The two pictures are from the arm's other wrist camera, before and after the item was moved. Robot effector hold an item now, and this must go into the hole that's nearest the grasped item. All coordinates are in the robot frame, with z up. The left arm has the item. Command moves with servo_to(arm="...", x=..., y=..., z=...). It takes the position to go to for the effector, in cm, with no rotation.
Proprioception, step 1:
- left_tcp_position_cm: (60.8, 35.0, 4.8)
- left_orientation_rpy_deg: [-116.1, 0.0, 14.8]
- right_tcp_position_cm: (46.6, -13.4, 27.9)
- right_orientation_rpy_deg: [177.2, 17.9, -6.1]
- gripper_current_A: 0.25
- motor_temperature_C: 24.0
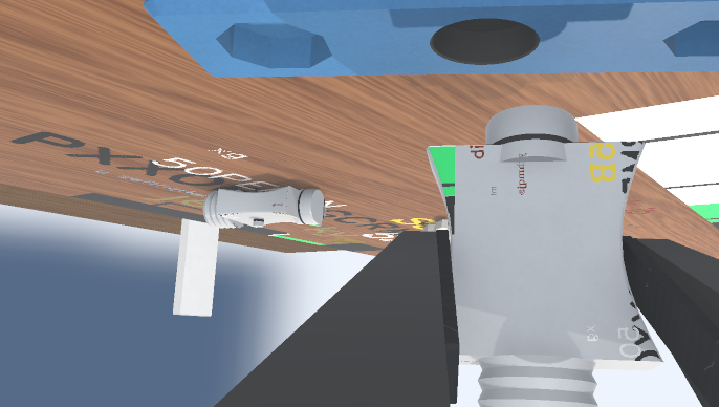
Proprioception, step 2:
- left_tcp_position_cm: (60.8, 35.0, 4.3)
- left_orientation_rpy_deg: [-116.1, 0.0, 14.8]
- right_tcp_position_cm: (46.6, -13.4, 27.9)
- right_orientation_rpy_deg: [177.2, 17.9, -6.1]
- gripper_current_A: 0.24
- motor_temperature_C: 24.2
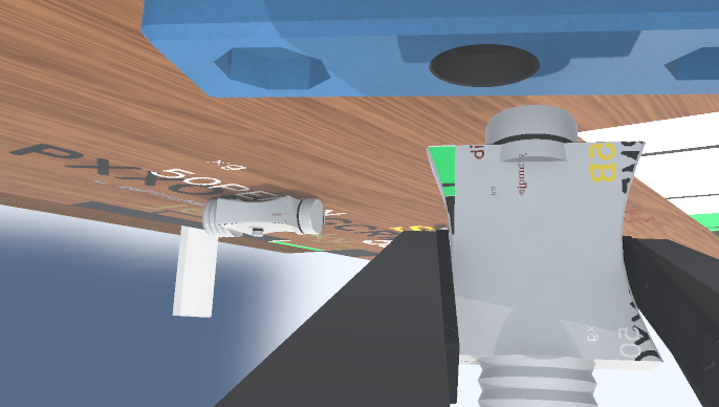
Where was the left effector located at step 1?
(60.8, 35.0, 4.8)

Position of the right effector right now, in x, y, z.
(46.6, -13.4, 27.9)

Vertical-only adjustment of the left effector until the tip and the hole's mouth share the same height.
servo_to(arm="left", x=60.8, y=35.0, z=3.5)
